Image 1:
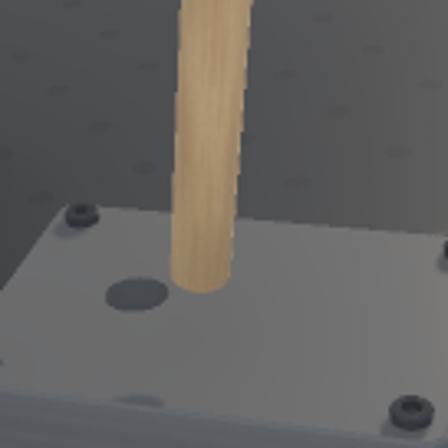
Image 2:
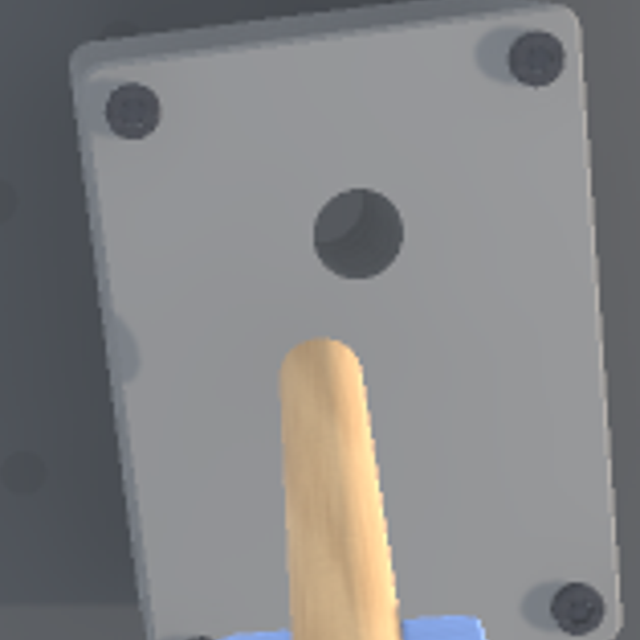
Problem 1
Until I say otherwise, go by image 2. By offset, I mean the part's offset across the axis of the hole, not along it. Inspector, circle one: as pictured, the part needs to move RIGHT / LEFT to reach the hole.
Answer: Right
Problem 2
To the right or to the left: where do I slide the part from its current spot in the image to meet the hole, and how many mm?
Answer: To the right, 5.6 mm
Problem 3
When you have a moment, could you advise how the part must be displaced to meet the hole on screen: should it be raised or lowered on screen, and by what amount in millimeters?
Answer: Raised, 13.8 mm
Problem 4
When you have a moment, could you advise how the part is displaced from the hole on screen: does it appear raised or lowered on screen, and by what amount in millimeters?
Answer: Lowered, 13.8 mm
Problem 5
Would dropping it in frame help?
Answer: No
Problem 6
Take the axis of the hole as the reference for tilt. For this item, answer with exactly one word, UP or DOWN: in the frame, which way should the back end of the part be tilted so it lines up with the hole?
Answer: UP
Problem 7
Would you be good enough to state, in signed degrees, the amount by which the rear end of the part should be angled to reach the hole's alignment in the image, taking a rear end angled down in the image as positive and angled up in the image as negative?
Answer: -9°
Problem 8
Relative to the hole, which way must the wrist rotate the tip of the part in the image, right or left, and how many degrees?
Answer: Left, 7 degrees
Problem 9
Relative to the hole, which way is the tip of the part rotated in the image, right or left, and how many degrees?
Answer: Right, 7 degrees
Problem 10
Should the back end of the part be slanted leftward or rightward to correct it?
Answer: It should be slanted rightward.
